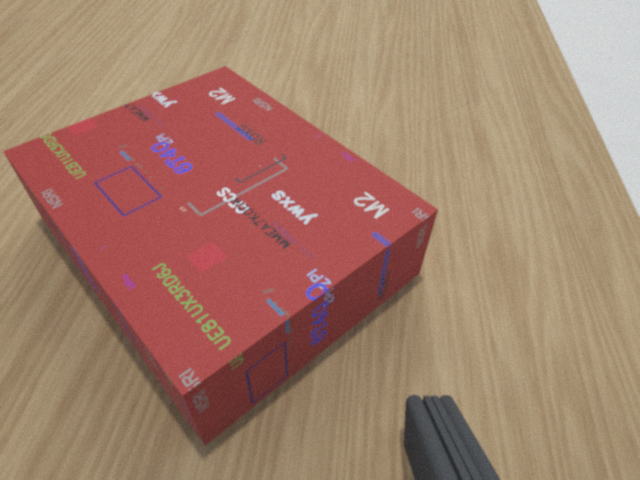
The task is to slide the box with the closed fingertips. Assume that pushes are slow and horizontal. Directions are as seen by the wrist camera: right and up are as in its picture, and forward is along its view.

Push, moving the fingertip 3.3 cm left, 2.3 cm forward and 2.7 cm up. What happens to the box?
It slides along with almost no turn.

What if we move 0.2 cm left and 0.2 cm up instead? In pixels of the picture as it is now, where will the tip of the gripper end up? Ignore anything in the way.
[419, 416]

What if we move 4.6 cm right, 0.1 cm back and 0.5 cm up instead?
[624, 403]

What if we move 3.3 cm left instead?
[290, 423]

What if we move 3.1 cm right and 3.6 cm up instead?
[557, 271]
